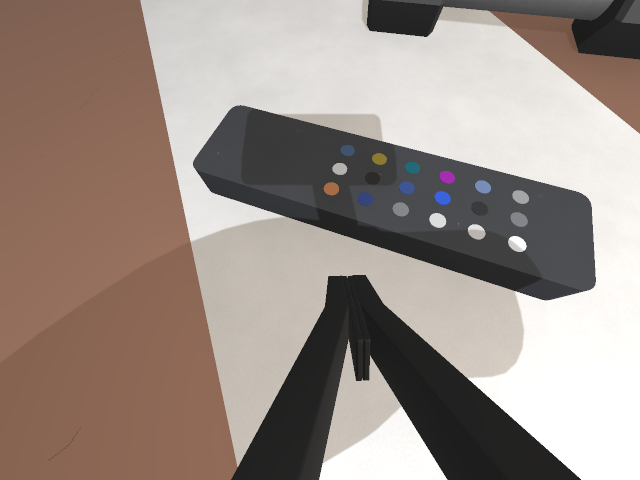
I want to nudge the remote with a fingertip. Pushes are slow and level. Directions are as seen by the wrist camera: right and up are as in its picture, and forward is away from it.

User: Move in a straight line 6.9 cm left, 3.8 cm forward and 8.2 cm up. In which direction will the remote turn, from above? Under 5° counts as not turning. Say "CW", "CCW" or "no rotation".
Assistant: CW

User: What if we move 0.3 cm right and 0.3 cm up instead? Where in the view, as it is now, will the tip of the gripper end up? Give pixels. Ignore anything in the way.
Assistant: [354, 283]

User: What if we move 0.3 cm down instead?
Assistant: [347, 297]
